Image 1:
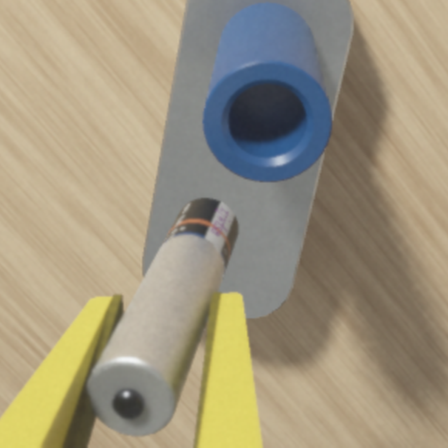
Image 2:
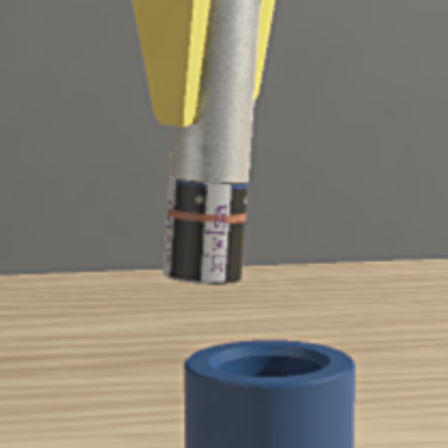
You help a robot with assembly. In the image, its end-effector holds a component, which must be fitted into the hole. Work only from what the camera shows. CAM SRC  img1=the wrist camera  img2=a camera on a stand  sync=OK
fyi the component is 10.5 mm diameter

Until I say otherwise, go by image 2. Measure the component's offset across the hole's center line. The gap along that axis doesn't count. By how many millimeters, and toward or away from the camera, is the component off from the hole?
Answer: 16.2 mm away from the camera.

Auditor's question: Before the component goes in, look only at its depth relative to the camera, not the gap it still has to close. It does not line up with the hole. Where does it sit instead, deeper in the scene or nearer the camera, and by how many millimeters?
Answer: Deeper in the scene, 16.2 mm

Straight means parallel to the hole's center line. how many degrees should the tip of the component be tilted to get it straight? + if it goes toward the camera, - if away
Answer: -6°

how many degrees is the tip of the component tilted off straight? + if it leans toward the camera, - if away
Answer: +6°

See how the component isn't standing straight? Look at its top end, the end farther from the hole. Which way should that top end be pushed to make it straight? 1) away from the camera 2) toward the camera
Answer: 2

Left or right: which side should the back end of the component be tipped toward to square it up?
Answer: Left

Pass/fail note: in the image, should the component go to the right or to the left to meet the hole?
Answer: To the right

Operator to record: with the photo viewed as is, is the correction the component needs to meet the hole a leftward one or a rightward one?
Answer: Rightward

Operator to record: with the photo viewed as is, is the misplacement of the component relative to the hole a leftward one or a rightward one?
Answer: Leftward
